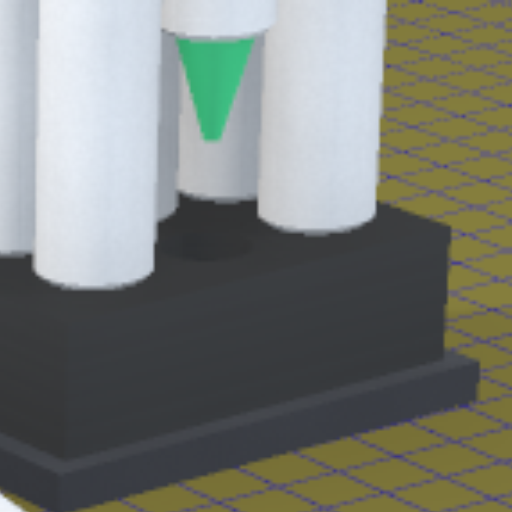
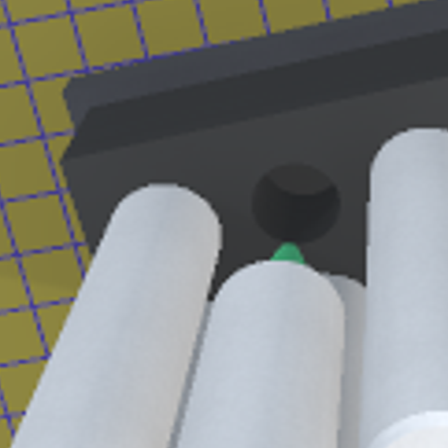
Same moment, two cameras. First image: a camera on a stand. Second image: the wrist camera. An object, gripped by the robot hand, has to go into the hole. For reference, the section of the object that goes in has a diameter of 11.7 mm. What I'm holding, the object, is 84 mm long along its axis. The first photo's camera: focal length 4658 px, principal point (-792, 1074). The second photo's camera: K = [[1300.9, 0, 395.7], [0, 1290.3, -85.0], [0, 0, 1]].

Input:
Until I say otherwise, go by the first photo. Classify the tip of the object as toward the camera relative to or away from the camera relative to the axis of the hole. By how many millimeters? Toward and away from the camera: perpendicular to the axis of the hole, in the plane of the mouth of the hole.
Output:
1.2 mm toward
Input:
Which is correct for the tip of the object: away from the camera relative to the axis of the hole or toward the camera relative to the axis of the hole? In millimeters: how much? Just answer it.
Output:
1.2 mm toward
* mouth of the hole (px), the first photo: (206, 246)
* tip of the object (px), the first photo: (211, 139)
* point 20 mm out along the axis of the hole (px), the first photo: (211, 108)
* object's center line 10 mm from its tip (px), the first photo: (214, 69)
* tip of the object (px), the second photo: (289, 251)
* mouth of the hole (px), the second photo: (295, 204)
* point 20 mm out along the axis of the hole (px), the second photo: (284, 274)
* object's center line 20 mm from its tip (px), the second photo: (276, 333)
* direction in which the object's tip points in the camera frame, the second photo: [0.00, -0.25, 0.97]
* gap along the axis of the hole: 15.9 mm
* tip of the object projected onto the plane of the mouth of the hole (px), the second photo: (297, 196)
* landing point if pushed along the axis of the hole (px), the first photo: (207, 248)
